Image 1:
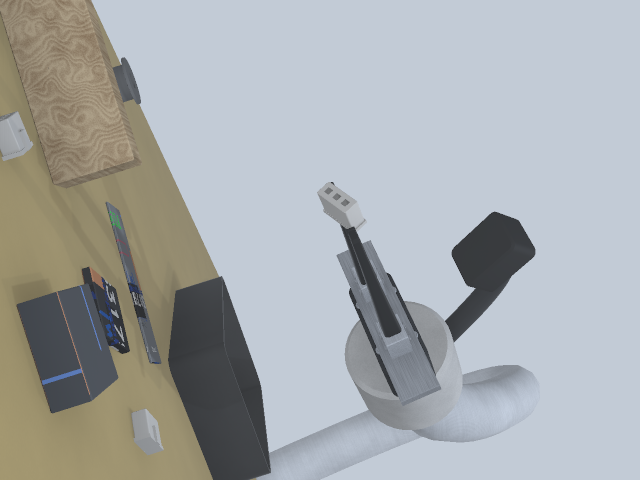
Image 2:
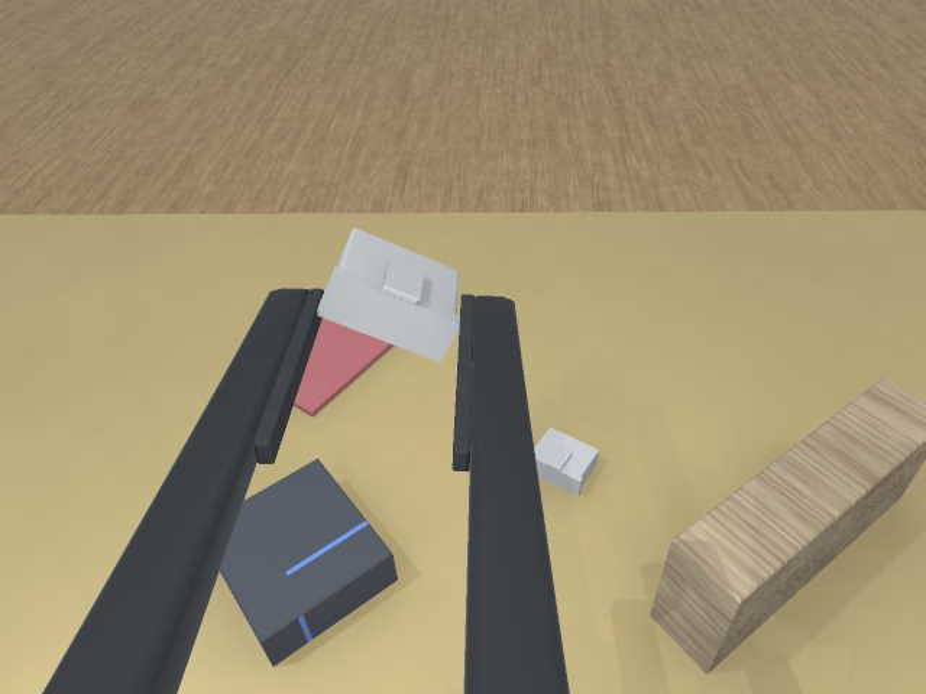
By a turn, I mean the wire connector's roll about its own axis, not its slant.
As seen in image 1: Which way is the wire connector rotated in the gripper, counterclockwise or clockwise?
counterclockwise

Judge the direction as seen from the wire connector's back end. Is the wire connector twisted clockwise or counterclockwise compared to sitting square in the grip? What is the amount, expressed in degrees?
24° clockwise

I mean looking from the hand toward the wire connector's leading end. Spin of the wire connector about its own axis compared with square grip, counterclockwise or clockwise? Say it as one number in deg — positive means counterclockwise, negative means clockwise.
-24

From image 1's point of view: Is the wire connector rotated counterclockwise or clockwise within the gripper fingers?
counterclockwise
